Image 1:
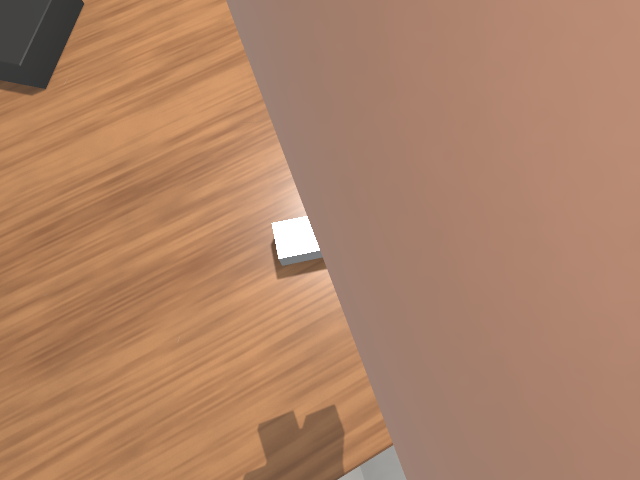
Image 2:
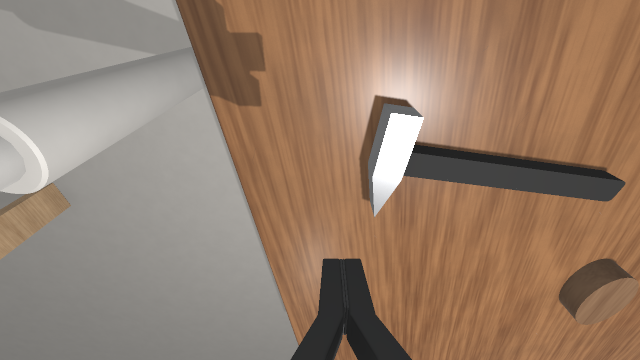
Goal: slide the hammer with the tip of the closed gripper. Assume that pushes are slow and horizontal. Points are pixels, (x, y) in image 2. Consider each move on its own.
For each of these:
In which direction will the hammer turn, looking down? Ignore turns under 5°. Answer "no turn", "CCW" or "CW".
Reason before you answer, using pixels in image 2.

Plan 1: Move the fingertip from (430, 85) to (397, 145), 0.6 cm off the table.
Center of mass: (403, 157)
Looking along the push, its line passes 0.8 cm right of the center of mass.
Pushing on the right turns it counterclockwise.
Answer: CCW

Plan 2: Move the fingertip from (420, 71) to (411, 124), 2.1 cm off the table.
Center of mass: (403, 157)
The line of the push goes through the center of mass.
That leaves almost no lever to turn it.
Answer: no turn
